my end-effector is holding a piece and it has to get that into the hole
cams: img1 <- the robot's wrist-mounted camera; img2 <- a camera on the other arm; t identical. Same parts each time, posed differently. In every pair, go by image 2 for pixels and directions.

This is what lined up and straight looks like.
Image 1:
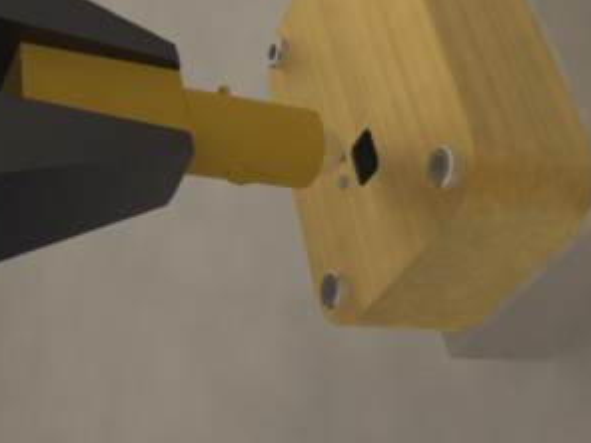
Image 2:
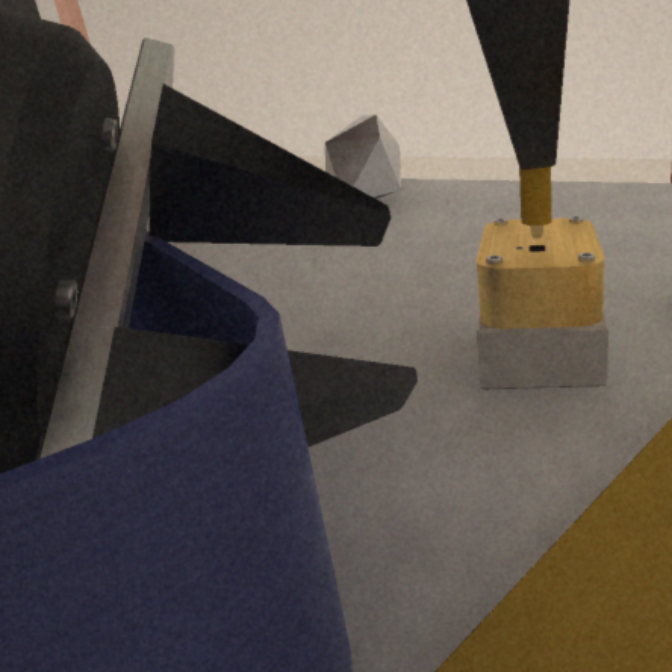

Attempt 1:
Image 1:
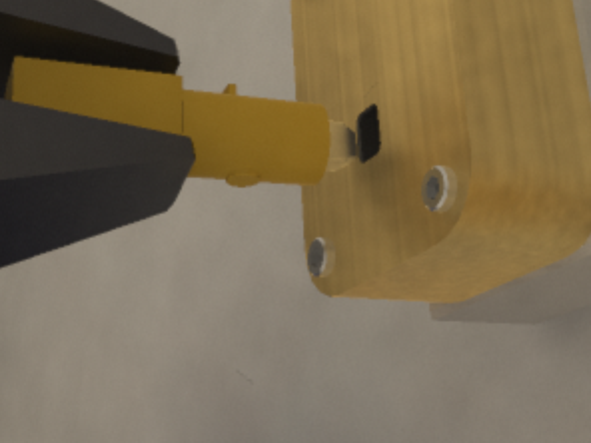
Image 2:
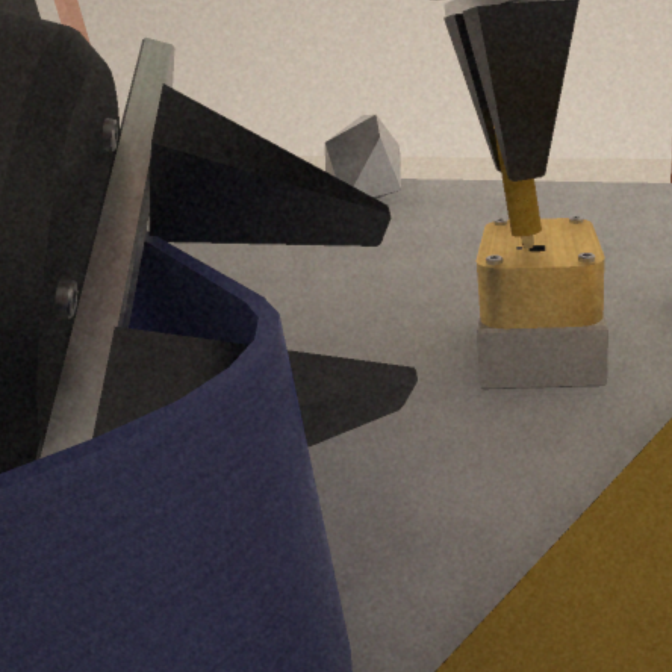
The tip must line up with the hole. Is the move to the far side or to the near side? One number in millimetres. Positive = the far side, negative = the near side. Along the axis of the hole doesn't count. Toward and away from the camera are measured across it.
1.1
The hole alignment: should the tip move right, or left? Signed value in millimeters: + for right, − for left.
2.5
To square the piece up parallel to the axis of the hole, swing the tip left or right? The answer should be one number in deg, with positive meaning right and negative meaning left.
-7
